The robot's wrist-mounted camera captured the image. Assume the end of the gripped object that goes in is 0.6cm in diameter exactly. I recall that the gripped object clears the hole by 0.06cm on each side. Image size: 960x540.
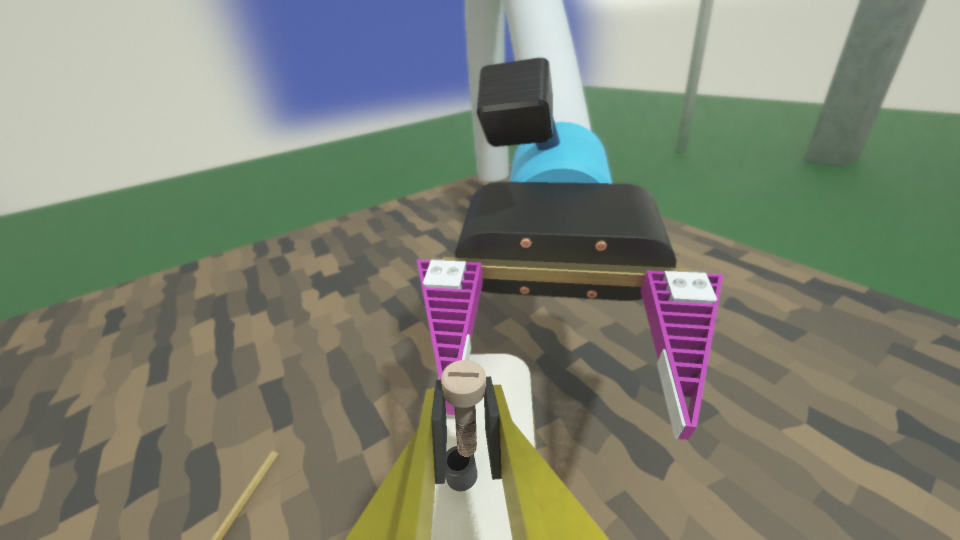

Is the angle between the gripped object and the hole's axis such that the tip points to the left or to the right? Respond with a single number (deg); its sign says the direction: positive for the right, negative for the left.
-5
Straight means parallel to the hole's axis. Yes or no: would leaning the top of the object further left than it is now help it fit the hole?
yes
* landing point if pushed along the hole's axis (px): [470, 462]
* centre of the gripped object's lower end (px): [467, 447]
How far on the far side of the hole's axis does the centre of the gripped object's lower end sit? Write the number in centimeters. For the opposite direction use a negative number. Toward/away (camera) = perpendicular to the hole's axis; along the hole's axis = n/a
-0.2
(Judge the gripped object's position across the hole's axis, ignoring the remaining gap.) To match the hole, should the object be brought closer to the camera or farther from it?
Farther
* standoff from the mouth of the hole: 0.8 cm
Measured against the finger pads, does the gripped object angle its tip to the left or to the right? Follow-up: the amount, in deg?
0 deg
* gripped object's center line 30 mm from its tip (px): [463, 376]
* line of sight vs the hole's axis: 32 deg
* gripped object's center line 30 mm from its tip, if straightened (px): [452, 378]
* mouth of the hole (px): [458, 459]
